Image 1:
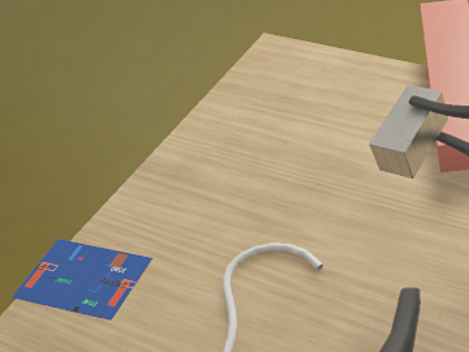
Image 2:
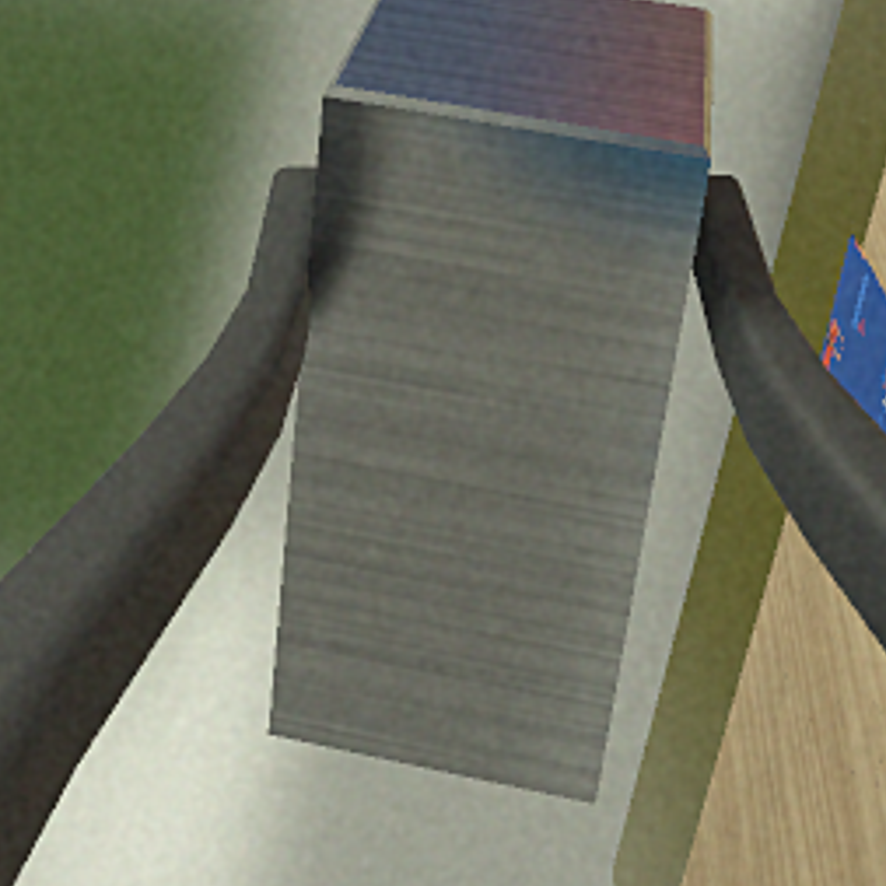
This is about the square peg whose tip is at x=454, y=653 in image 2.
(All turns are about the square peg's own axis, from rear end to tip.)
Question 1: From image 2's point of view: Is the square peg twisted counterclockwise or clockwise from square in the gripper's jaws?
Clockwise

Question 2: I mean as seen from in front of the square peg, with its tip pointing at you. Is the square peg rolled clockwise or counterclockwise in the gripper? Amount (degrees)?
Counterclockwise, 8 deg

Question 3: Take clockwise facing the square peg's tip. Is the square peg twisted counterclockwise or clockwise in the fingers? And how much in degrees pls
Counterclockwise, 8 deg
